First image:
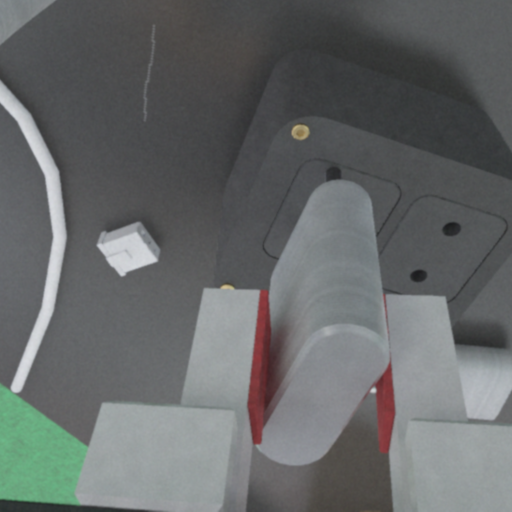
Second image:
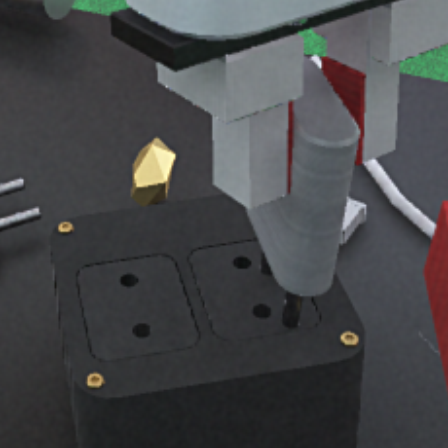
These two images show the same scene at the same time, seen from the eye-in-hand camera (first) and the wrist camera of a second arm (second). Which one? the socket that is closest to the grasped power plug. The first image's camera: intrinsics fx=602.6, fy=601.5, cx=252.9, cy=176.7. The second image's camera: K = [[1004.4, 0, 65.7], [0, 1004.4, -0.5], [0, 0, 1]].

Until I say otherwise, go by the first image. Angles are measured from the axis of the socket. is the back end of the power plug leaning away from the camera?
no
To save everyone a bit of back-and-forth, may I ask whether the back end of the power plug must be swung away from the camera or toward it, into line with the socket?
Away
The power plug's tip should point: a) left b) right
a
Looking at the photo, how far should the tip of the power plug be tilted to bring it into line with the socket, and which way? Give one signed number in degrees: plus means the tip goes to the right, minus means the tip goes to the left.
-3.6°
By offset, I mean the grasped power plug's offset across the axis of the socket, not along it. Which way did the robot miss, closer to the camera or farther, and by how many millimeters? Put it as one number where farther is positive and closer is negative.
-8 mm
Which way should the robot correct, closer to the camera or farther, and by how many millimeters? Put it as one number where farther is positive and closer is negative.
+8 mm
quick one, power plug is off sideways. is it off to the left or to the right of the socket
to the left
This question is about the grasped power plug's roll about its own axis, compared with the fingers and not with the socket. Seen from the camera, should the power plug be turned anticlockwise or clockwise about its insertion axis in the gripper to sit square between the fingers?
Anticlockwise
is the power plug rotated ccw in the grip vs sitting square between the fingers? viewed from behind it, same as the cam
no
